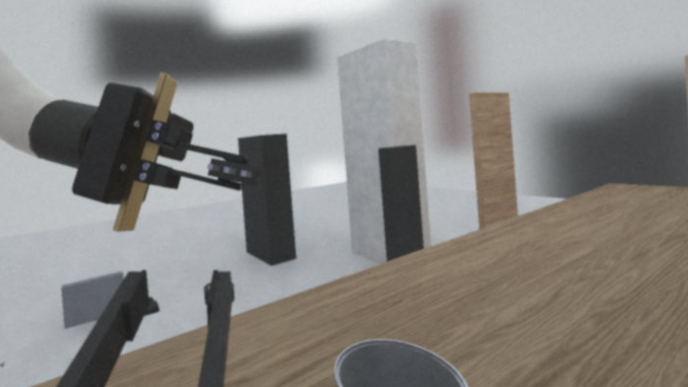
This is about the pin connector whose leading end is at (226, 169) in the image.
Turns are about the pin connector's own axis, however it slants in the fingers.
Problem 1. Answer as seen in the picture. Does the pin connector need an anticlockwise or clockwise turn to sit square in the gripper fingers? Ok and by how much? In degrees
clockwise, 2 degrees
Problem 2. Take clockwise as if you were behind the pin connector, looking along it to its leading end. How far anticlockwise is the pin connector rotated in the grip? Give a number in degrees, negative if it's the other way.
-2
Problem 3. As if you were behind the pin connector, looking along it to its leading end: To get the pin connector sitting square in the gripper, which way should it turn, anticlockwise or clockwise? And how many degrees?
anticlockwise, 2 degrees
